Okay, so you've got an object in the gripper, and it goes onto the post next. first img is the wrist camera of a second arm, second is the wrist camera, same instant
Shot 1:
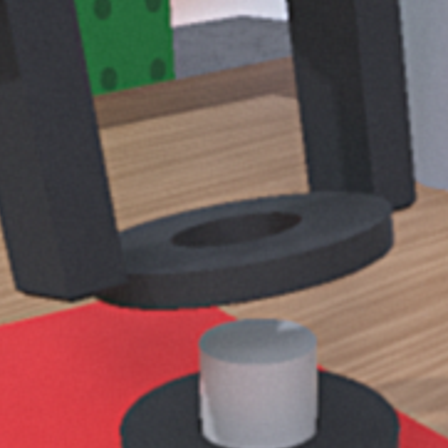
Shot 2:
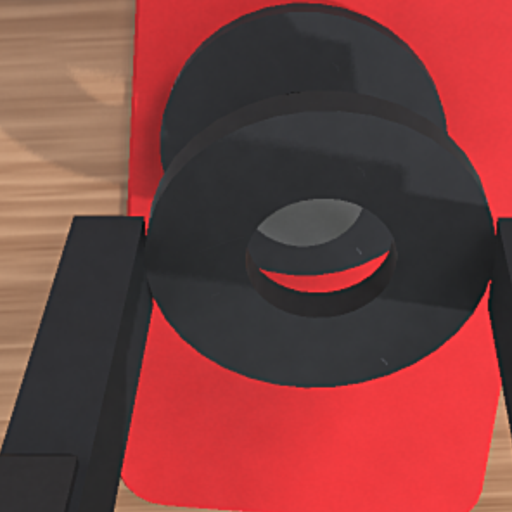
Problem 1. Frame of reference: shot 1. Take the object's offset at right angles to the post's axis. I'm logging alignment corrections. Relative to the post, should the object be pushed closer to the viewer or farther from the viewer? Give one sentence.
It should be pushed farther from the viewer.

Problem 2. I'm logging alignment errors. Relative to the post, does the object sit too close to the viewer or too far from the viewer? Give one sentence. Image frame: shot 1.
It sits too close to the viewer.

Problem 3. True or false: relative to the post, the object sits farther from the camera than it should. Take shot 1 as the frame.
False

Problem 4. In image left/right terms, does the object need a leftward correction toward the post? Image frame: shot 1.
No

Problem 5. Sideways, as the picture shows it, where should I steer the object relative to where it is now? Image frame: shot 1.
Further right

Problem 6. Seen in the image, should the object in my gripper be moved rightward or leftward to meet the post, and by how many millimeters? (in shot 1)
Rightward, 2 mm

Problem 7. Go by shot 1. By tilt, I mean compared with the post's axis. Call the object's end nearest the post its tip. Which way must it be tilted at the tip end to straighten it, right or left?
left

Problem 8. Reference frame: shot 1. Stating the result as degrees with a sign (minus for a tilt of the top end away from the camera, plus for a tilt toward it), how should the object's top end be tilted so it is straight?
+6°

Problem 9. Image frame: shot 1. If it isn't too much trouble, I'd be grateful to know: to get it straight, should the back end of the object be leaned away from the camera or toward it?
Toward

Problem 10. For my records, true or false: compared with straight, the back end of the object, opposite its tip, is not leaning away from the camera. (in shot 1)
False
